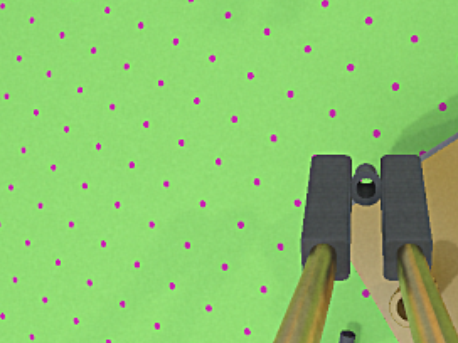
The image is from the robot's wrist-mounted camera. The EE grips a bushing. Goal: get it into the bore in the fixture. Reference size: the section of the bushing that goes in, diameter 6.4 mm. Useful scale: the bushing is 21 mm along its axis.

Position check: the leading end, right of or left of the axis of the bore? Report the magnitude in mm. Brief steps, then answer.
Leading end at [366, 174], bore at [407, 308]
Gap along the axis ≈ 11.3 mm
Pushed straight in, it lands at [377, 169]
Its miss has a component of 30.3 px left
Scale that way ≈ 3.29 px/mm
Offset = 30.3 / 3.29 = 9.2 mm
=> 9.2 mm left

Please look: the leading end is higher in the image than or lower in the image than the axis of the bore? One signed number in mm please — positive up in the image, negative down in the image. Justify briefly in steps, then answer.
Leading end at [366, 174], bore at [407, 308]
Gap along the axis ≈ 11.3 mm
Pushed straight in, it lands at [377, 169]
Its miss has a component of 137.2 px up in the image
Scale that way ≈ 3.4 px/mm
Offset = 137.2 / 3.4 = 40.4 mm
=> 40.4

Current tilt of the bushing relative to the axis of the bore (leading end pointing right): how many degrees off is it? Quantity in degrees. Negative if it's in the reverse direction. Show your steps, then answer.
Leading end at [366, 174]
20 mm back along its center line: [366, 187]
If it were straight, that would be at [342, 186]
The difference has a component of 22.7 px right
At about 3.82 px/mm, that's 22.7 / 3.82 = 5.9 mm
Its tail end leans asin(5.9 / 20) = 17° that way, so its leading end points left
=> -17
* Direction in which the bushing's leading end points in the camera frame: [0.02, 0.01, 1.00]
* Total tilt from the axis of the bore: 17°
